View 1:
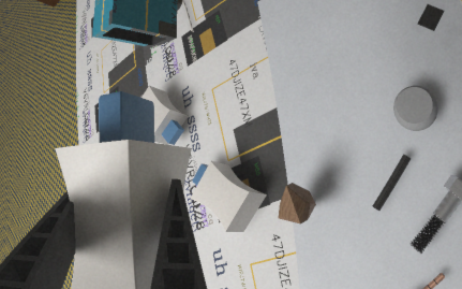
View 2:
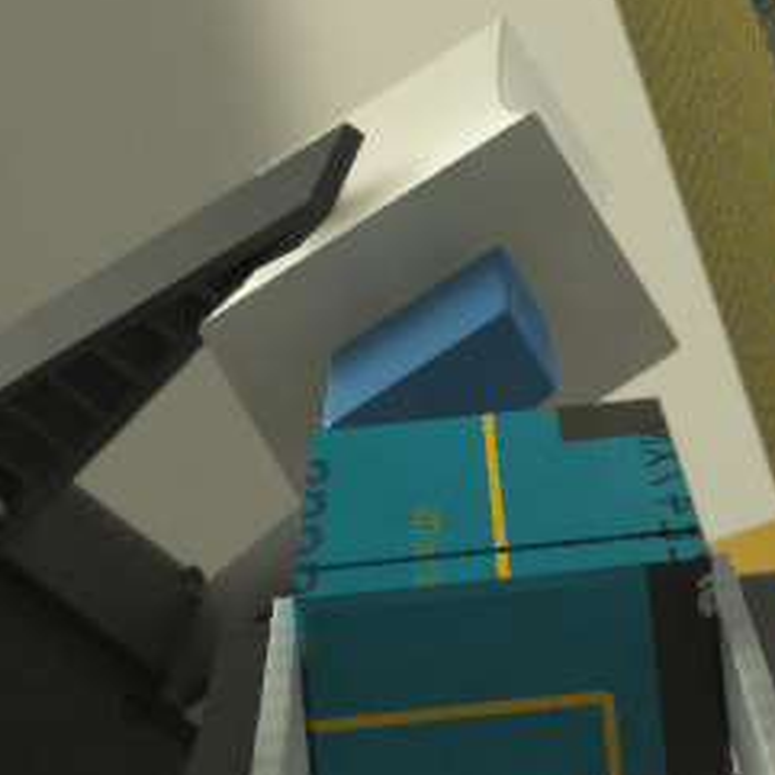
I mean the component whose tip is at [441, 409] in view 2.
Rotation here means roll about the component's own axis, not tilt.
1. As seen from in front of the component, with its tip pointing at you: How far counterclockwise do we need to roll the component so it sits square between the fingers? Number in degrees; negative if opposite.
20.7
